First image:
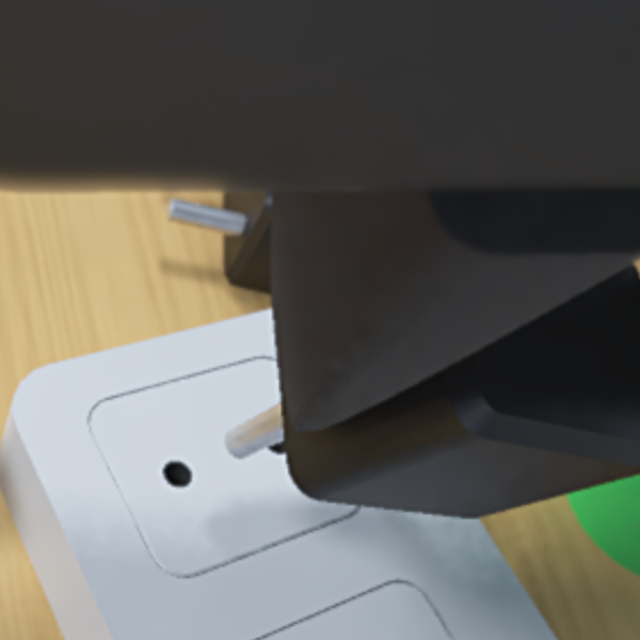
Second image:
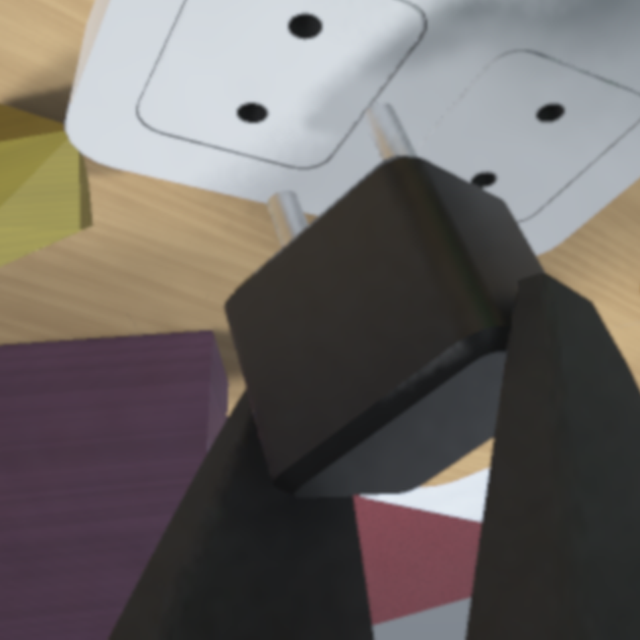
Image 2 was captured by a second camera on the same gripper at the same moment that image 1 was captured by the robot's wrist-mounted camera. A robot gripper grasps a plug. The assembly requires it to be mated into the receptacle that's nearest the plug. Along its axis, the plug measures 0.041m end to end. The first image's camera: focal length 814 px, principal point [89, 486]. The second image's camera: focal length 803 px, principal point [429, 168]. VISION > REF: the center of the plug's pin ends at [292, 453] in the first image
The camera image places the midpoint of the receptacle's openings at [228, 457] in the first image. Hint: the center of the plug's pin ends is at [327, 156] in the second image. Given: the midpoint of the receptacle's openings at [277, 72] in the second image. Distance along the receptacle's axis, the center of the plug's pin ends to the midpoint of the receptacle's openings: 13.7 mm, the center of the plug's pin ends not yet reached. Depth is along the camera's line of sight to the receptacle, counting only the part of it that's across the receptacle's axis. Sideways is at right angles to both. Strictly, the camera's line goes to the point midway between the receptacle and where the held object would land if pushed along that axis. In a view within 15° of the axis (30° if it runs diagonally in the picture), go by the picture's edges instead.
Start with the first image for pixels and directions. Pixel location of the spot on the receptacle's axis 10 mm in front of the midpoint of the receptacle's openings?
[254, 425]
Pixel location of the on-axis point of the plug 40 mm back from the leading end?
[558, 330]
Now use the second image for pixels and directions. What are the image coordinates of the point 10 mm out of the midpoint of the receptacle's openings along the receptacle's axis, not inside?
[277, 124]
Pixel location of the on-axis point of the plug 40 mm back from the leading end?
[440, 423]
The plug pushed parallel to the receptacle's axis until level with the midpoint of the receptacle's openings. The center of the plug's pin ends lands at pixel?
[324, 84]
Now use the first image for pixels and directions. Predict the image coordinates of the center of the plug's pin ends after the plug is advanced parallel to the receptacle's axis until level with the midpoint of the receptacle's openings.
[252, 495]
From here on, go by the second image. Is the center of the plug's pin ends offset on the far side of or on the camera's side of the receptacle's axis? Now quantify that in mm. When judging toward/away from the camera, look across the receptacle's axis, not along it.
Far side, 2.6 mm
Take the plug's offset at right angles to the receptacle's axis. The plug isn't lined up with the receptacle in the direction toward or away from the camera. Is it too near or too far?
Too far
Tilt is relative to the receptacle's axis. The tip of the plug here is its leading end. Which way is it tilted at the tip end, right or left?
left
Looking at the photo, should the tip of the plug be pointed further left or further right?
It should be pointed further right.
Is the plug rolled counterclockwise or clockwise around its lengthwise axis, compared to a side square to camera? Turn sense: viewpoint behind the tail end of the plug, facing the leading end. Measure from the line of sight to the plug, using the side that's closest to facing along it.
Counterclockwise
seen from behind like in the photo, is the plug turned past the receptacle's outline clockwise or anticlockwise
clockwise
